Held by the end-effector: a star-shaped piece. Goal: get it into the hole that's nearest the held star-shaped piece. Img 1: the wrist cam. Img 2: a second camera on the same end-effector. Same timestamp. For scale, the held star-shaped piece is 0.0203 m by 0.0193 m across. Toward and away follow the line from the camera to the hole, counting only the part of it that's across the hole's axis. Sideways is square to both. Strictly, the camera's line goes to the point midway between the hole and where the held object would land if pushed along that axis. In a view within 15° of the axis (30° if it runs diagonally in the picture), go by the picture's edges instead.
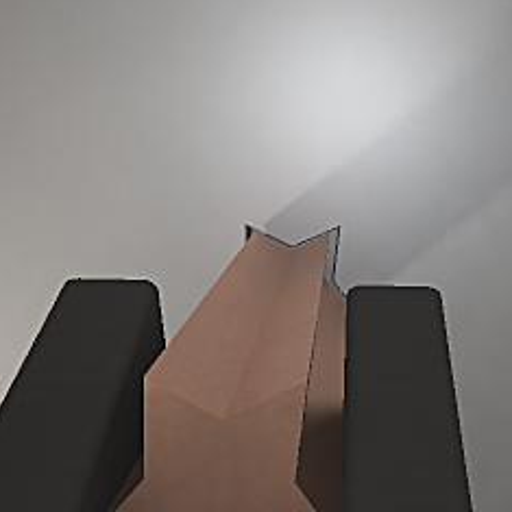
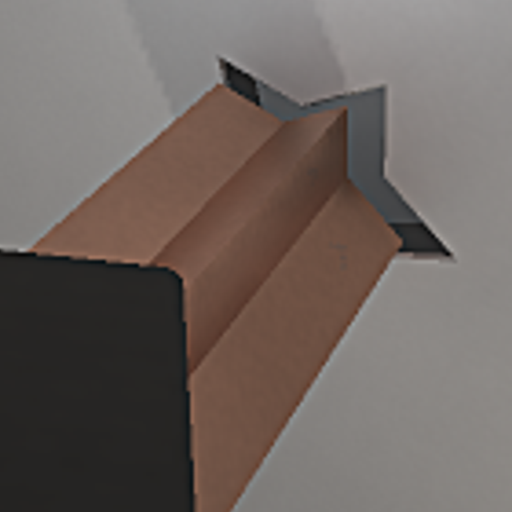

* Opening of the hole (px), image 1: (289, 295)
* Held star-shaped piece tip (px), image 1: (289, 288)
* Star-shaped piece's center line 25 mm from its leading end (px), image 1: (270, 345)
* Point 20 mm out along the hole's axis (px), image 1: (275, 339)
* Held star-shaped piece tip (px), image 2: (290, 181)
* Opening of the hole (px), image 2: (309, 182)
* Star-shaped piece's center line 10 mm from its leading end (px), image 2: (236, 244)
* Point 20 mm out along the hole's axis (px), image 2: (194, 320)
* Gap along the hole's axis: 1 mm
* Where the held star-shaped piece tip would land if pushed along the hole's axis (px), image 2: (295, 175)
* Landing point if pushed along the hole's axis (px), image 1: (290, 286)

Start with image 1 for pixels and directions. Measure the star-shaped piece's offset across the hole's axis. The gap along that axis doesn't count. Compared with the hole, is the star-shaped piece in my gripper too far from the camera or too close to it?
It's too close to the camera.

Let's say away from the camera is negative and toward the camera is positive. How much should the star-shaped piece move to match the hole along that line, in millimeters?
-1 mm
